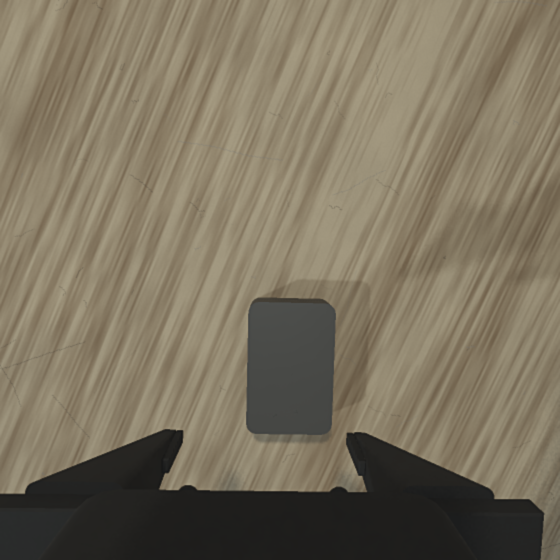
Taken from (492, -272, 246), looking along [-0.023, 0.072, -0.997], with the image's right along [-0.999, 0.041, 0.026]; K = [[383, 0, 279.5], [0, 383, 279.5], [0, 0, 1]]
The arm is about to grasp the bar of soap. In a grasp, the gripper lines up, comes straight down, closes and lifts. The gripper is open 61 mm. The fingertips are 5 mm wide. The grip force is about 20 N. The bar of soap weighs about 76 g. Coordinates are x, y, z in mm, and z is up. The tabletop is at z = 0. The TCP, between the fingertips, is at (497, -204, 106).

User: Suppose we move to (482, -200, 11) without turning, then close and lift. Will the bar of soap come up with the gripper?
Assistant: Yes

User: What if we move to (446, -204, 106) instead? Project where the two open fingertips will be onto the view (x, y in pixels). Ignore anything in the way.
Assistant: (318, 428) and (478, 431)
